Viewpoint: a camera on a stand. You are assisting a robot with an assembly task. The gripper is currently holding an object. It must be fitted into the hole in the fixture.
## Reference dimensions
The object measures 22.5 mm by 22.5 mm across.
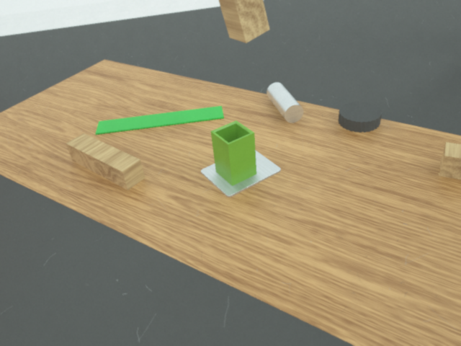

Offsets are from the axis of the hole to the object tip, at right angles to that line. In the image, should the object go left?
Yes

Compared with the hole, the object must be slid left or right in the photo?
Left

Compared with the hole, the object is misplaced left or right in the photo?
Right

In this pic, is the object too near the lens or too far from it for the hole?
Too near

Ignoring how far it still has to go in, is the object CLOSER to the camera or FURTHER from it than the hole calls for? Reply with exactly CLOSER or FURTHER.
CLOSER

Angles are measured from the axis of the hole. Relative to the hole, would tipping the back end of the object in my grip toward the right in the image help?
Yes
